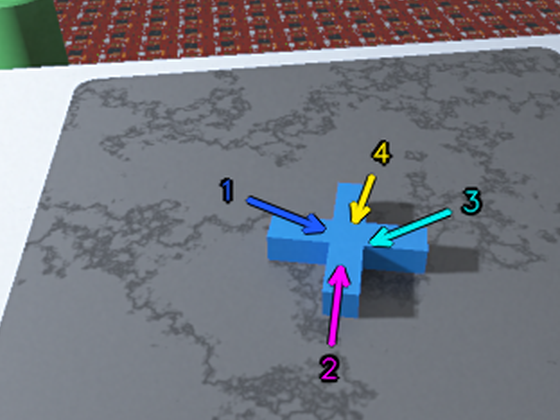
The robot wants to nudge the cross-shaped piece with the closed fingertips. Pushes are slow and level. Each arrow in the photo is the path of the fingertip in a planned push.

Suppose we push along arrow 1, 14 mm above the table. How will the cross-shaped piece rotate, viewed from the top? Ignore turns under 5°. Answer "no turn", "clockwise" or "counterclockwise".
counterclockwise
